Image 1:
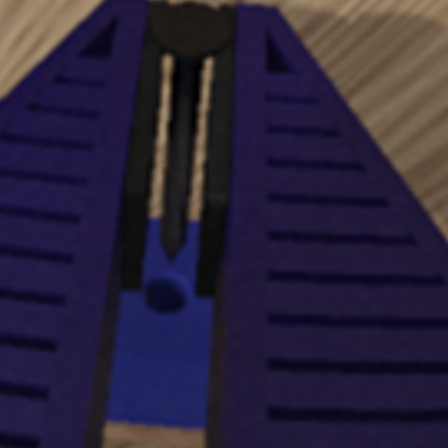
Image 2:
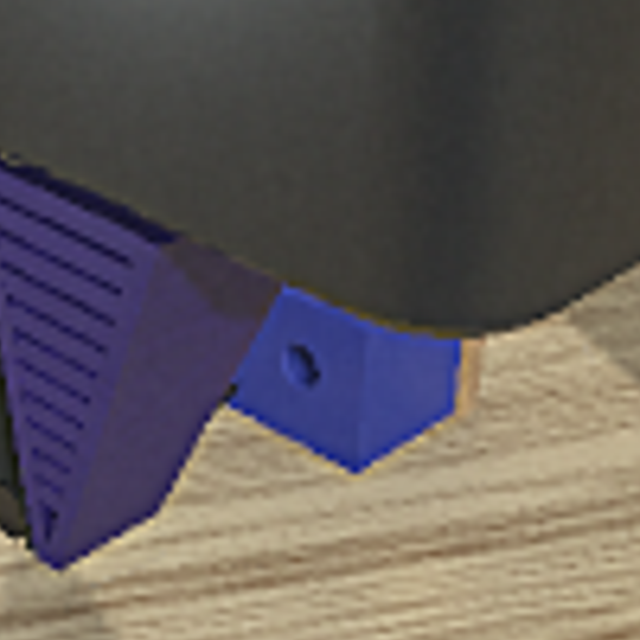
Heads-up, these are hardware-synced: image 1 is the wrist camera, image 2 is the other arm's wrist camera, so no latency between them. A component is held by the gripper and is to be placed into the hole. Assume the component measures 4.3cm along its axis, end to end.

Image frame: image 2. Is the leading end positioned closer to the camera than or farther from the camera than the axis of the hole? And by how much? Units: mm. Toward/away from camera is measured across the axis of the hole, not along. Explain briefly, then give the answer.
Image 2: leading end at [240, 383], hole at [299, 367]
Image 1: leading end at [170, 261], hole at [166, 292]
Let g be the gap along the axis, d the offset away from image 2's camera, and s the offset downward in image 2
s ≈ -2.1 mm
In image 2 it looks 8.3 mm out along the axis: 0.76 g + 0.65 d = 8.3
In image 1 it looks 0.2 mm across the axis (right is positive): 0.74 d - 0.67 s = 0.2
Solving: g = 12.3 mm, d = -1.6 mm
Final answer: closer, 1.6 mm
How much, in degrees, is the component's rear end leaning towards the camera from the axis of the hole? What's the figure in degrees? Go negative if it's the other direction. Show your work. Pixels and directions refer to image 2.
If it were straight, the component would be seen about 52° from end-on
It's seen about 52° from end-on
Its rear end leans 52 - 52 = 0°
Final answer: 0
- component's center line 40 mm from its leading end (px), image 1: [189, 45]
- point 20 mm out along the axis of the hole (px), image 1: [172, 211]
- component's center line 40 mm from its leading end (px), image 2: [20, 502]
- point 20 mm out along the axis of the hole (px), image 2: [202, 421]
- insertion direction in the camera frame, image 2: [0.73, -0.42, 0.54]
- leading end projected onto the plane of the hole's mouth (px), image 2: [299, 351]
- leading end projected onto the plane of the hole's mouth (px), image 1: [167, 308]
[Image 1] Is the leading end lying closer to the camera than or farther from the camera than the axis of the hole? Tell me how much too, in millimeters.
closer, 2.6 mm
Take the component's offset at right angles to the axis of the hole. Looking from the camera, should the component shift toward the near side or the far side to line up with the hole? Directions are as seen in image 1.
Far side
